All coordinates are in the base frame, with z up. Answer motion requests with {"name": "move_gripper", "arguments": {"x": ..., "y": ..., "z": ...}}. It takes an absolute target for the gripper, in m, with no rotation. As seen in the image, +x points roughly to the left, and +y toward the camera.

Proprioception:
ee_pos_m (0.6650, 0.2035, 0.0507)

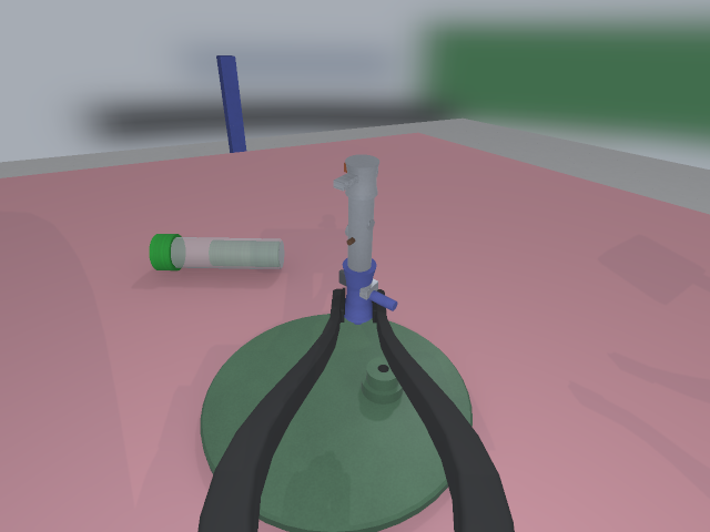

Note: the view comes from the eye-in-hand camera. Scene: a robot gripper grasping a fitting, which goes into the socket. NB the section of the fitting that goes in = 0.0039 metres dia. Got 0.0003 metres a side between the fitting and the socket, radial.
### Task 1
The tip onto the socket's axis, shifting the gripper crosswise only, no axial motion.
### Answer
{"name": "move_gripper", "arguments": {"x": 0.6542, "y": 0.2044, "z": 0.0507}}
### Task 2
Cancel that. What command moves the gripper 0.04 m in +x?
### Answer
{"name": "move_gripper", "arguments": {"x": 0.7050, "y": 0.2035, "z": 0.0507}}
